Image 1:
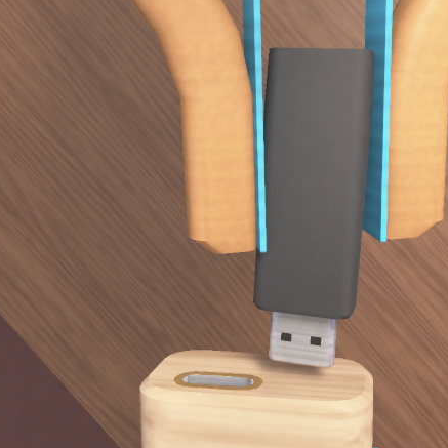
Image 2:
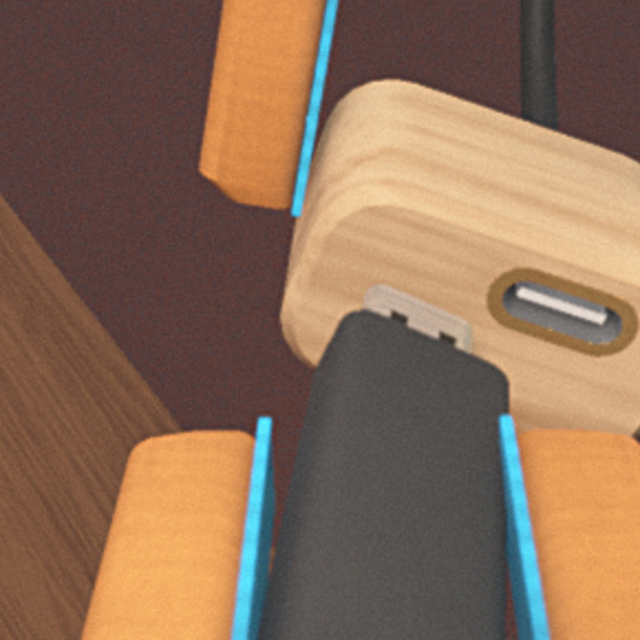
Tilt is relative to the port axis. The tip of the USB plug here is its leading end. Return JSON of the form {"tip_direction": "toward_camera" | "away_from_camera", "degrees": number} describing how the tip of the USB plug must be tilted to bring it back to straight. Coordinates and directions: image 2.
{"tip_direction": "toward_camera", "degrees": 2}
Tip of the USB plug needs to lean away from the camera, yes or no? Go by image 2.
No
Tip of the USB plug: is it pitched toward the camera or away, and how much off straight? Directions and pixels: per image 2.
Away, 2°
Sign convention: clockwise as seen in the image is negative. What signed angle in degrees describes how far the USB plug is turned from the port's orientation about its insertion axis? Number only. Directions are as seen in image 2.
-4
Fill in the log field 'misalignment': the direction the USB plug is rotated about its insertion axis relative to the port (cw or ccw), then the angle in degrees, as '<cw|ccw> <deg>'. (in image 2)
cw 4
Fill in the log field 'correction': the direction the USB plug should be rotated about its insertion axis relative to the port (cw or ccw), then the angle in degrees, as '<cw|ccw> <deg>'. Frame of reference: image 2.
ccw 4
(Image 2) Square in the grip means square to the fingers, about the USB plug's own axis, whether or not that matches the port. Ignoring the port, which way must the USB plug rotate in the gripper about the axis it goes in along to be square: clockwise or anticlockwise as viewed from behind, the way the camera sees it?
anticlockwise
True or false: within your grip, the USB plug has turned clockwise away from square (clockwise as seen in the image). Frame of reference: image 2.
True
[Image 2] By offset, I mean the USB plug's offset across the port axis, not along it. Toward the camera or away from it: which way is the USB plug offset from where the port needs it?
Toward
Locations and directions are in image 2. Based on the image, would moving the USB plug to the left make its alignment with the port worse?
Yes
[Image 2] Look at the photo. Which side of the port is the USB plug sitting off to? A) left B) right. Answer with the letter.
A
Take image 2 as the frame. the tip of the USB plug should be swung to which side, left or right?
left
